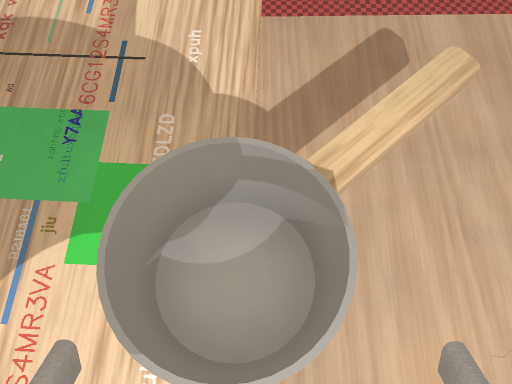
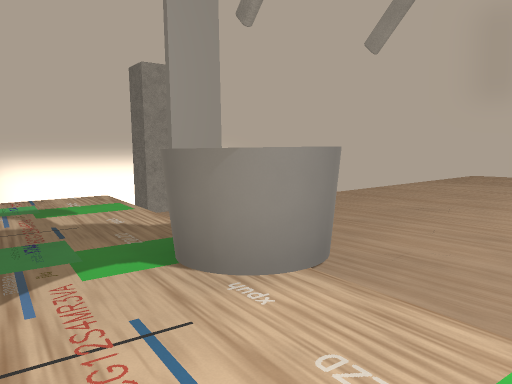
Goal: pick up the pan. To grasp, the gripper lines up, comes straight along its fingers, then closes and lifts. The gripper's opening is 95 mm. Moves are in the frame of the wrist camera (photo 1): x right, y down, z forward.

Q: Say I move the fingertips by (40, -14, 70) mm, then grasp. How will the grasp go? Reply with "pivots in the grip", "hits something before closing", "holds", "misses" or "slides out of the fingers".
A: slides out of the fingers
